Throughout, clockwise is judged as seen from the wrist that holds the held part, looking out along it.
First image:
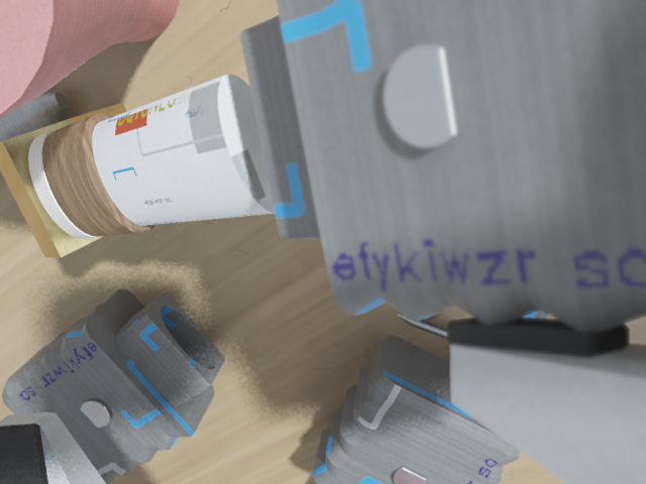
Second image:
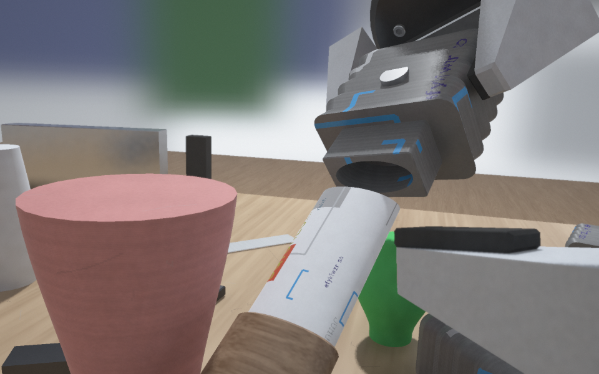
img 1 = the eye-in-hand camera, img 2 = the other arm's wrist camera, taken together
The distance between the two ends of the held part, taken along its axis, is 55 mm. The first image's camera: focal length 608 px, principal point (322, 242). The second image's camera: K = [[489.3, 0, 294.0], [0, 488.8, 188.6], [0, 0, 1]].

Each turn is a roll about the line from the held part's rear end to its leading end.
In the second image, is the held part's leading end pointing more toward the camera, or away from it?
toward
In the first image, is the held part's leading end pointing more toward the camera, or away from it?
away
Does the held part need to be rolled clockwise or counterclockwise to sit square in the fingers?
clockwise
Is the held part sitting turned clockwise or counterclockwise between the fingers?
counterclockwise
